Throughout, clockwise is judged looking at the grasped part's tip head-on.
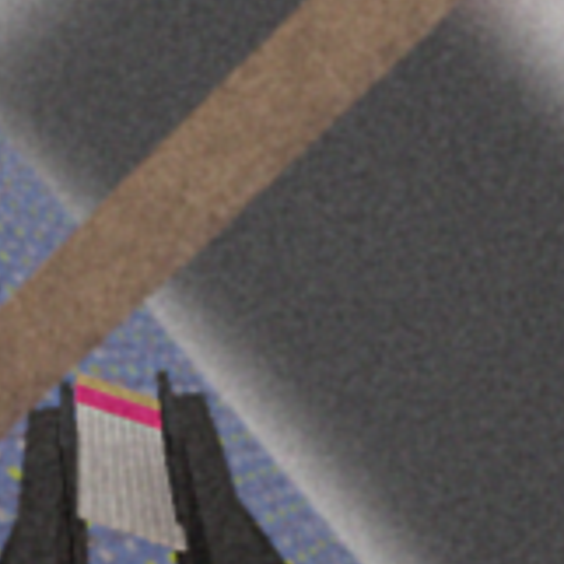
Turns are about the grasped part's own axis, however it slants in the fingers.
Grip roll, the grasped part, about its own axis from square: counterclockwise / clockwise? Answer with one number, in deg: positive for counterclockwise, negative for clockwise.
26
